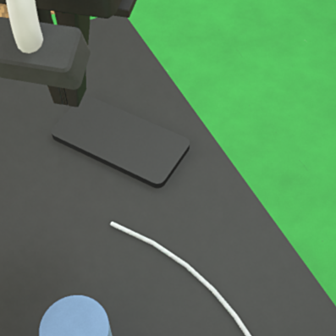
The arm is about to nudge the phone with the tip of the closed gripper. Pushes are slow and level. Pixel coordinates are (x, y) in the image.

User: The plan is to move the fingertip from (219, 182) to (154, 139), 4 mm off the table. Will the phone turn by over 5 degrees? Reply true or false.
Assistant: true
